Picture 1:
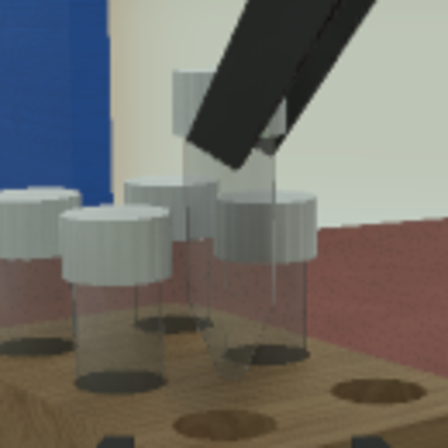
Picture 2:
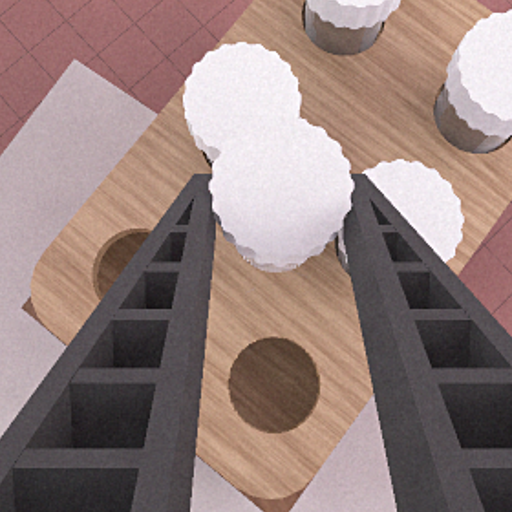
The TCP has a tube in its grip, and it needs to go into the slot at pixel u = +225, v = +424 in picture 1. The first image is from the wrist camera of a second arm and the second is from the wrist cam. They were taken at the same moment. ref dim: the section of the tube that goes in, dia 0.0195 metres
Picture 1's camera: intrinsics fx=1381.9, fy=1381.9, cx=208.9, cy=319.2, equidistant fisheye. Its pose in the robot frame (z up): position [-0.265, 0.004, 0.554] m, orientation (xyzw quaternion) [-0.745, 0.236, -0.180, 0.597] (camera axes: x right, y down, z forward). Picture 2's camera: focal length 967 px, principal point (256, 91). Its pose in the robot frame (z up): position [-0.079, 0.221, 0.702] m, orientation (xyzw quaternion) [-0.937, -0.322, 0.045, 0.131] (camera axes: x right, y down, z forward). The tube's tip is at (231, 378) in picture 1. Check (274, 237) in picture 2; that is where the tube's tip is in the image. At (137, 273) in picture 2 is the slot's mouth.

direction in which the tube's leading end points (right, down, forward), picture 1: [0.01, 0.98, 0.22]
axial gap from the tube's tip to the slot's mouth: 0.5 mm
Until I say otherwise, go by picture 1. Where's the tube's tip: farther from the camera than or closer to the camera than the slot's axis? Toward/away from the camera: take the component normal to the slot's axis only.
farther
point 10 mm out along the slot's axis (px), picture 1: (224, 376)
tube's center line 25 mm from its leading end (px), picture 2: (276, 222)
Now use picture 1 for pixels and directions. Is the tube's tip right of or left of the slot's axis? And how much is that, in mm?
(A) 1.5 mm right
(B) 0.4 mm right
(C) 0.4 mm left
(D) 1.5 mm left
A
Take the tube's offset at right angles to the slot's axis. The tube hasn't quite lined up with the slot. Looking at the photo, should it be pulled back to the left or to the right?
It should be pulled back to the left.
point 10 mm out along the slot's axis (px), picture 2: (131, 268)
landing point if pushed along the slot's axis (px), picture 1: (231, 380)
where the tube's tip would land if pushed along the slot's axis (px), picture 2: (274, 237)
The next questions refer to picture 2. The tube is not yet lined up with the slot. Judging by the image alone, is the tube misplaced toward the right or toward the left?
Toward the right
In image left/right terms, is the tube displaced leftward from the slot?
No
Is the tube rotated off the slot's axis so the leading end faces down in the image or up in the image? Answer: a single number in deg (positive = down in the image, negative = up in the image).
0.0
